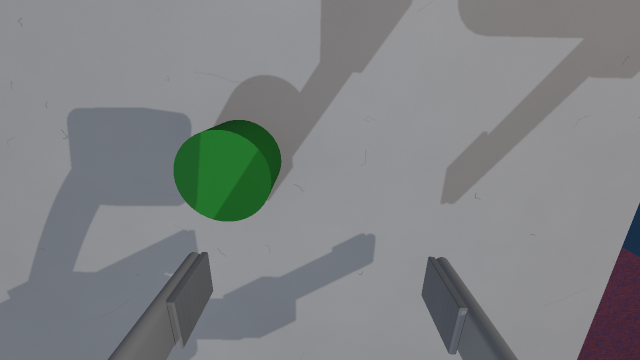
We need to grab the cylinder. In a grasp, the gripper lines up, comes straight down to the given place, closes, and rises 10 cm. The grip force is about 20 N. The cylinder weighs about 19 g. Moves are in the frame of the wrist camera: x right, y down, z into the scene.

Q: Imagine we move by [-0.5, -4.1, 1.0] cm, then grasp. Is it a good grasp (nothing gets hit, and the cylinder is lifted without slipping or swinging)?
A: No

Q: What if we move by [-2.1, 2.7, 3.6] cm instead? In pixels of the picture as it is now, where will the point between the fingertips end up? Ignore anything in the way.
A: [275, 302]

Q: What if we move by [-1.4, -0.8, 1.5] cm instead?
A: [284, 241]
